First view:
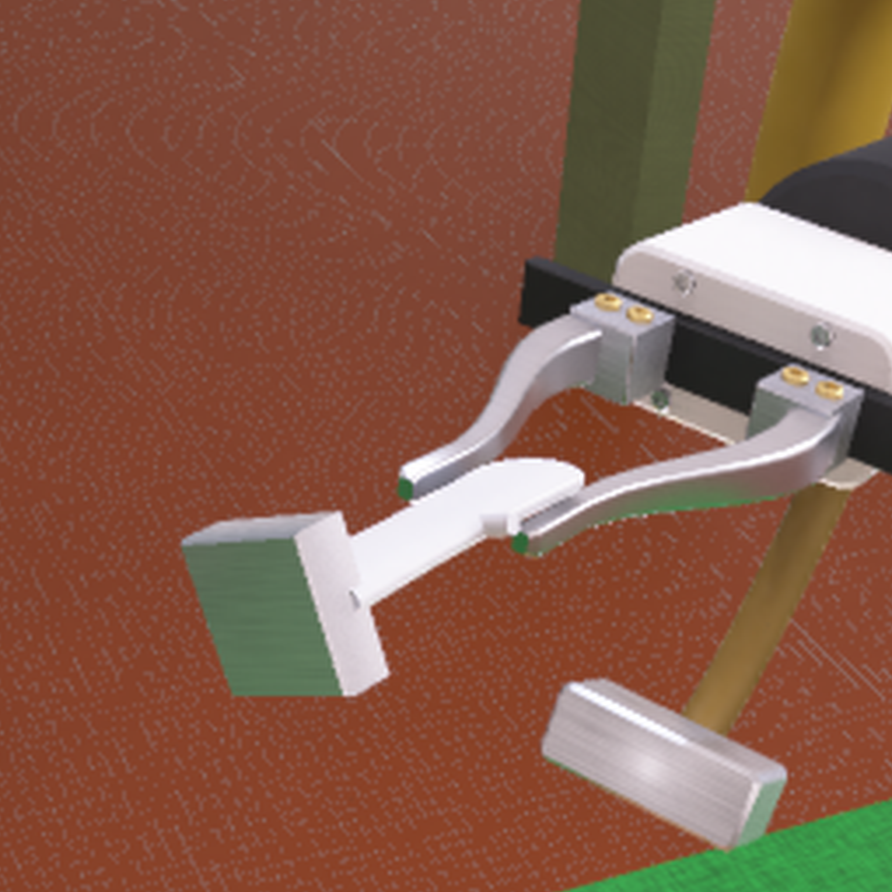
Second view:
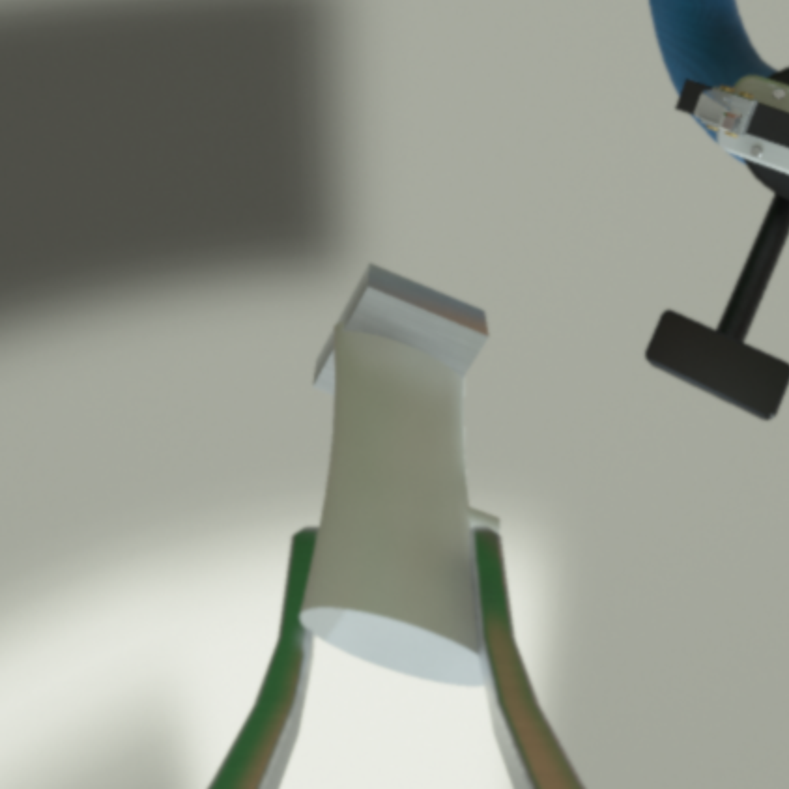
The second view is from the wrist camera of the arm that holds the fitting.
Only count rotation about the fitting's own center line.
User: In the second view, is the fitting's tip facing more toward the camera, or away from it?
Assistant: away

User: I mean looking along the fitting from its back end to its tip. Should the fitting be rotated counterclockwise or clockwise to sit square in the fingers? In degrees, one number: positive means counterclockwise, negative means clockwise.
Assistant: 26

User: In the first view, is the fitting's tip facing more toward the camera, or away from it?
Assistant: toward
